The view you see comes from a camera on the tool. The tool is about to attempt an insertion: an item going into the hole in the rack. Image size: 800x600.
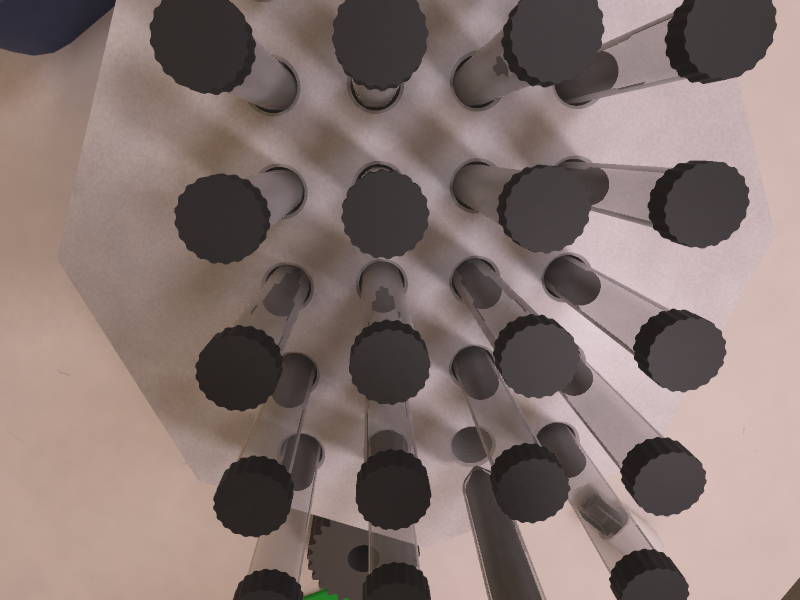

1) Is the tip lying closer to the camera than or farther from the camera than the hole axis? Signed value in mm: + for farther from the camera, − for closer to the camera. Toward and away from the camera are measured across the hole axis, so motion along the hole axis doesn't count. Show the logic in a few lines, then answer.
Tip at (476, 469), hole at (472, 446)
Gap along the axis ≈ 5.3 mm
Pushed straight in, it lands at (473, 460)
Its miss has a component of 13.6 px farther from the camera
Scale that way ≈ 2.76 px/mm
Offset = 13.6 / 2.76 = 4.9 mm
Final answer: 4.9
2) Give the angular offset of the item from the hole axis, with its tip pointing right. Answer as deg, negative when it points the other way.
1
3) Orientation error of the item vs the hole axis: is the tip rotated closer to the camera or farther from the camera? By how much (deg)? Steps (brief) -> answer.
If it were straight, the item would be seen about 35° from end-on
It's seen about 29° from end-on
Its rear end leans 35 - 29 = 6° closer to the camera, so its tip points farther from the camera
Final answer: 6° farther
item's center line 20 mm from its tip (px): (488, 506)
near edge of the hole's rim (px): (466, 428)
